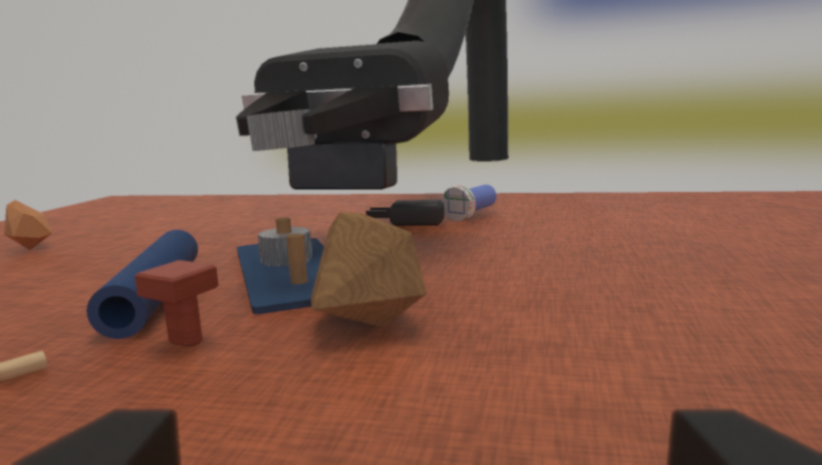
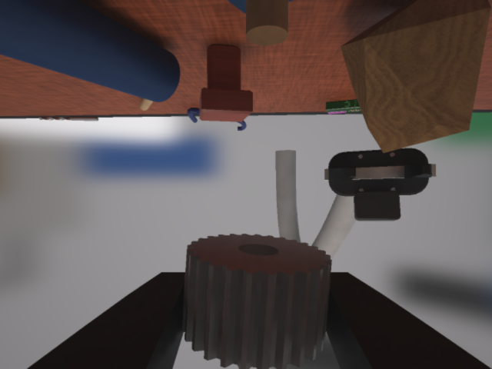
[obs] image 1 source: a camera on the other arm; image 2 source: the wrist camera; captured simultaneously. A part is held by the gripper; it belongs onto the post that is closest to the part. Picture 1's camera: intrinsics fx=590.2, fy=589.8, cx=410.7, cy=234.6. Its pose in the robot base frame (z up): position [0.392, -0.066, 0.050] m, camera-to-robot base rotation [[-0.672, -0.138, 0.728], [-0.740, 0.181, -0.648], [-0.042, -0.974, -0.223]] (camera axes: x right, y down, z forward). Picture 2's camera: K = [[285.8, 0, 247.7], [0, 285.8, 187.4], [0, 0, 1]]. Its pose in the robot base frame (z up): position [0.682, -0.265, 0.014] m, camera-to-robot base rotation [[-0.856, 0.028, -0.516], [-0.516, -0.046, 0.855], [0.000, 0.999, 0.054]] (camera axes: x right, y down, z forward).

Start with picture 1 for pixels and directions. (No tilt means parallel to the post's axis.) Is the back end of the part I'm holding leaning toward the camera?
No.
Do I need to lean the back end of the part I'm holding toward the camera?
Yes.
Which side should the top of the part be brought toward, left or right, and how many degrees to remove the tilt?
Right, 3°
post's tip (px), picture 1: x=295, y=235
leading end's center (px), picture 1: x=283, y=147
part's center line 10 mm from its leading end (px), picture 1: x=280, y=126
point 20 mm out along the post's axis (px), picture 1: x=291, y=196
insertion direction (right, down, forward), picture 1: [0.04, 0.97, 0.22]
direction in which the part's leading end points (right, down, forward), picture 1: [0.11, 0.97, 0.20]
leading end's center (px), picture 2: x=258, y=249
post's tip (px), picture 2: x=266, y=36
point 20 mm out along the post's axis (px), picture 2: x=266, y=135
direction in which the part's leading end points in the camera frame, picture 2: [0.07, -1.00, -0.05]
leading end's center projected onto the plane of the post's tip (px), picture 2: x=259, y=37
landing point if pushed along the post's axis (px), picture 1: x=291, y=235
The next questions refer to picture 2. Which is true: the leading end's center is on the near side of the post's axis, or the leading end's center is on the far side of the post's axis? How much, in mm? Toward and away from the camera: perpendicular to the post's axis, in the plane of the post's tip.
far side, 0.4 mm
